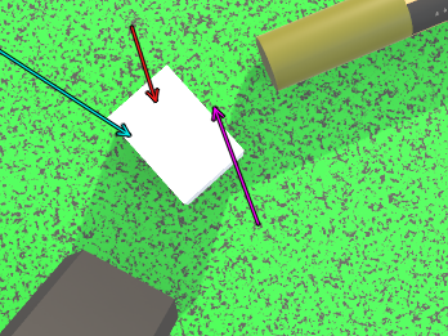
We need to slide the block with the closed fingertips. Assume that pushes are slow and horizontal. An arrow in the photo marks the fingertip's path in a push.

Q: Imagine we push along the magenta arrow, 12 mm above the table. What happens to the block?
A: It slides, and turns counterclockwise by about 55° (seen from above).

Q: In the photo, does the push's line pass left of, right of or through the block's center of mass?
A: Right of it

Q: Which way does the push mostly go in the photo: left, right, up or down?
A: up
